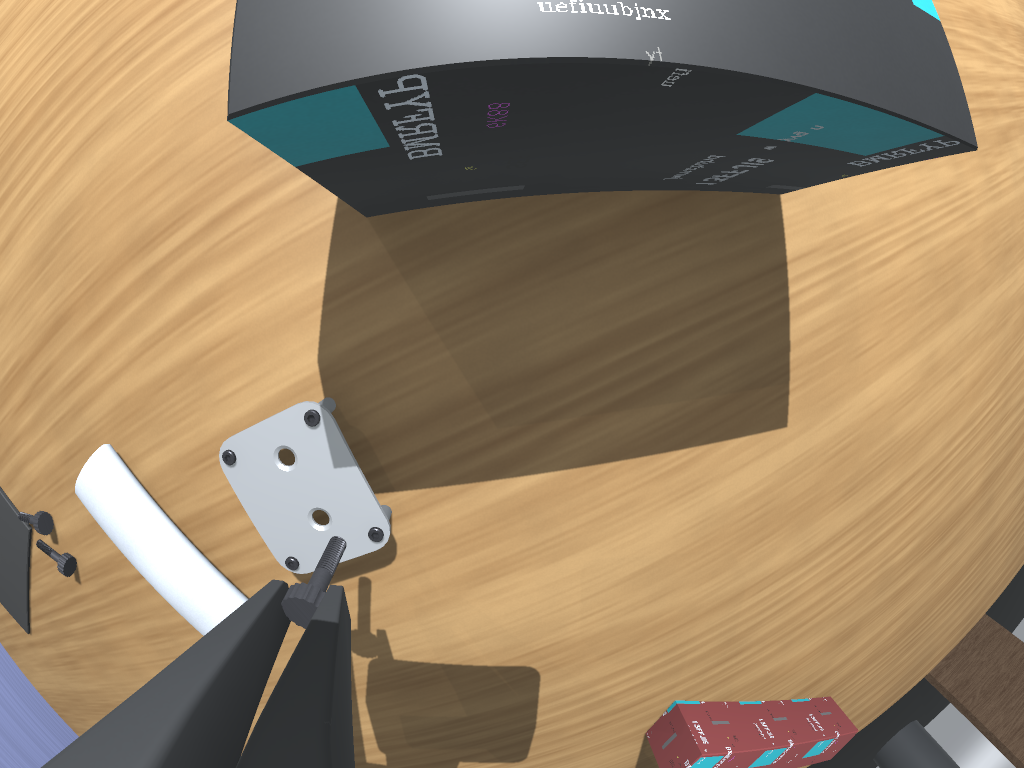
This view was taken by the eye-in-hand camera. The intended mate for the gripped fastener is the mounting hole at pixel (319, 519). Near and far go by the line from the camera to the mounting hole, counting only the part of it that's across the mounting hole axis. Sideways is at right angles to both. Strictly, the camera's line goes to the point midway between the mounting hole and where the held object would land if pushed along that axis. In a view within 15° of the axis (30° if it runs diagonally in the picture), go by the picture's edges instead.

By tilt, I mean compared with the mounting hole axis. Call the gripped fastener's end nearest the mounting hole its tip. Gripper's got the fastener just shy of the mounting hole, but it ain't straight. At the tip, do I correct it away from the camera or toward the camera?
Away
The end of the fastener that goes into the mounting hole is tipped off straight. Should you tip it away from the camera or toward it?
away
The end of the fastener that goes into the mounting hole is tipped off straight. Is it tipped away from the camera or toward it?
toward
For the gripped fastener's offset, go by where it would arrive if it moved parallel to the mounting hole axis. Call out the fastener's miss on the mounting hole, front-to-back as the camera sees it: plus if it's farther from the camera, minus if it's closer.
-8 mm
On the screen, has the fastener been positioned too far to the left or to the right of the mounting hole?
It has been positioned too far to the right.
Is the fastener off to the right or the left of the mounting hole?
It's off to the right.
